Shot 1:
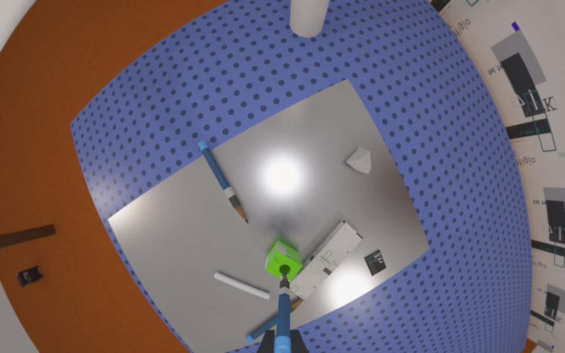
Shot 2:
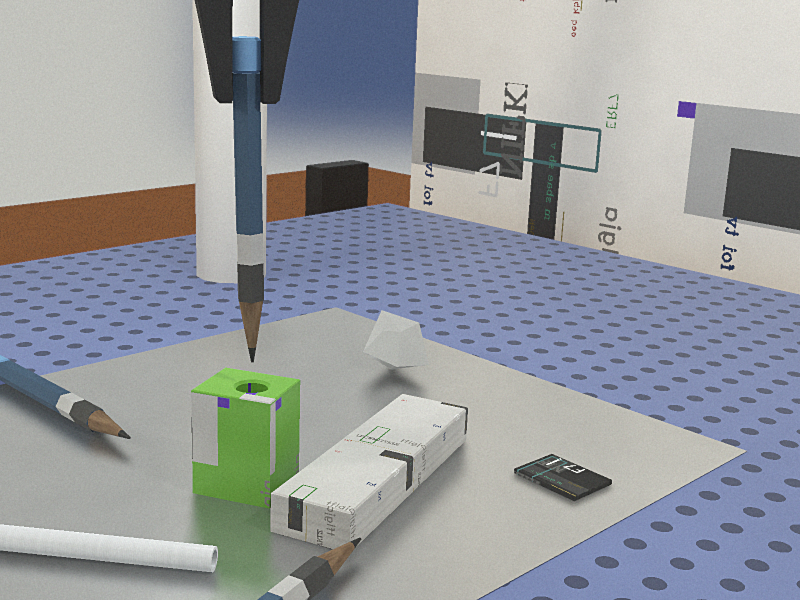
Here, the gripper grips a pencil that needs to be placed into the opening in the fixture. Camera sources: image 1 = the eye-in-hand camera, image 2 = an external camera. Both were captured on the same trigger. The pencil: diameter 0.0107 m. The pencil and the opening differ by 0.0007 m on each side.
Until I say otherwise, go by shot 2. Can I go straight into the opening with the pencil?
Yes. It's lined up and straight, so push it straight in.

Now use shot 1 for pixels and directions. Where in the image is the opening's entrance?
[284, 269]

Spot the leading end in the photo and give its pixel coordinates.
[285, 273]

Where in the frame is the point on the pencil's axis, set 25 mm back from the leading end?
[284, 284]

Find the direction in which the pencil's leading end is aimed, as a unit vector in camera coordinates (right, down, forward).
[0.02, -0.02, 1.00]

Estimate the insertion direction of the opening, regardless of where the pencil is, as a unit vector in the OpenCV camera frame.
[0.00, 0.00, 1.00]

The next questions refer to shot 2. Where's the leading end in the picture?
[252, 362]

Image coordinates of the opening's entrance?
[252, 386]

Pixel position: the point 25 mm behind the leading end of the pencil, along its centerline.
[251, 298]

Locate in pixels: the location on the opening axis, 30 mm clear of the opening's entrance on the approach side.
[252, 310]

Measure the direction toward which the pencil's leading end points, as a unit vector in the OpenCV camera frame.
[-0.02, 0.95, 0.30]

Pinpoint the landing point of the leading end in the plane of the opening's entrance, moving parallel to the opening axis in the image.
[252, 386]

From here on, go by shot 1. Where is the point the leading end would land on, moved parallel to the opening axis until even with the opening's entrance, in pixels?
[285, 270]
